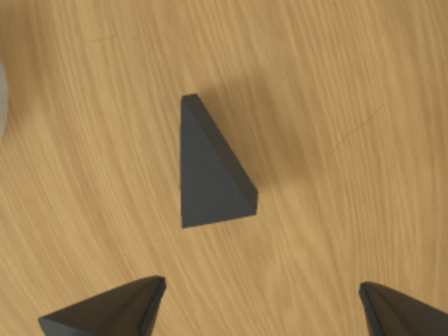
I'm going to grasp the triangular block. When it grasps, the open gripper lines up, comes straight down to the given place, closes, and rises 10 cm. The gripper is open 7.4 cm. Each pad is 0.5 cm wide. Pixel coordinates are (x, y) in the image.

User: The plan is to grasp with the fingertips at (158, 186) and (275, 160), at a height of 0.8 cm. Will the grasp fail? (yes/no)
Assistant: no
